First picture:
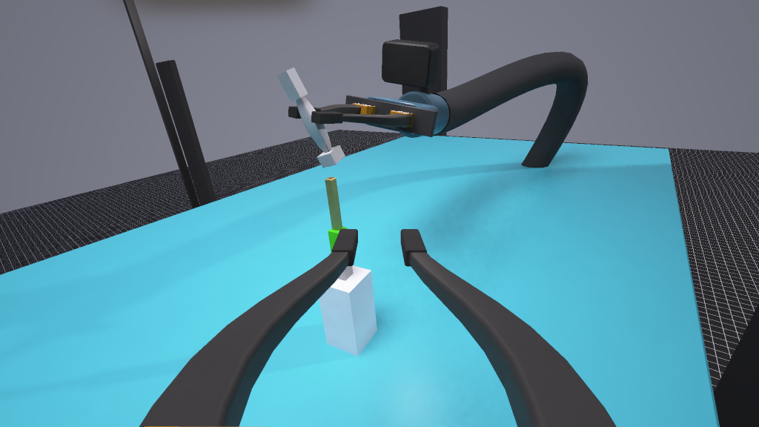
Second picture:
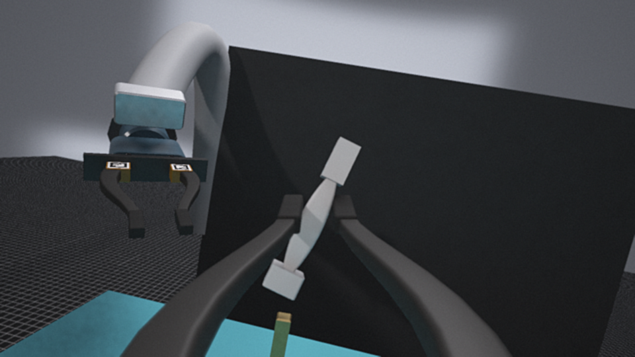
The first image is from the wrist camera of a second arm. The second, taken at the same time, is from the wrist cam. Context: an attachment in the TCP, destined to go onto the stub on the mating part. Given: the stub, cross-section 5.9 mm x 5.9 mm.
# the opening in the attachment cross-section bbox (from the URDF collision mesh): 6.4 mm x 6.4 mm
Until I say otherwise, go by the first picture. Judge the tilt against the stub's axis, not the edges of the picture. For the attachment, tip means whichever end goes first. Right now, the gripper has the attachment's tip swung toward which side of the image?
Right
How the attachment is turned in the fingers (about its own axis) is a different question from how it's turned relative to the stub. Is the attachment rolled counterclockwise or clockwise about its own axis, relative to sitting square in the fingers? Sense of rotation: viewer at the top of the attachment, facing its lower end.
Counterclockwise
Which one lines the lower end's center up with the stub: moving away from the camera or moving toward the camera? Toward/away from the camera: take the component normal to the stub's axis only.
Away
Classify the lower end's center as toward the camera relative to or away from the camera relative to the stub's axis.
Toward
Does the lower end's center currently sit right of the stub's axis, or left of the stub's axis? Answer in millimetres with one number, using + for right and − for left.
4.3
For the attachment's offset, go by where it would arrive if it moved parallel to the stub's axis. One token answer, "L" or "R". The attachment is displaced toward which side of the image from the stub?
R
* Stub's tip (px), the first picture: [330, 178]
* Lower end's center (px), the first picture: [334, 162]
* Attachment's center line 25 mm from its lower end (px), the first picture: [317, 130]
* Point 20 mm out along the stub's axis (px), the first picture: [326, 151]
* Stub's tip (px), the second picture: [284, 316]
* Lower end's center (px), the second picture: [278, 289]
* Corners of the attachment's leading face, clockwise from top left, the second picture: [264, 278], [293, 292], [294, 301], [261, 285]
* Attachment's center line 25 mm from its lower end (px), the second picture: [306, 232]
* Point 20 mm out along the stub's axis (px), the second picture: [292, 269]
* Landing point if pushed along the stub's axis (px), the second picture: [273, 316]
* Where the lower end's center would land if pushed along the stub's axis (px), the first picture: [336, 177]
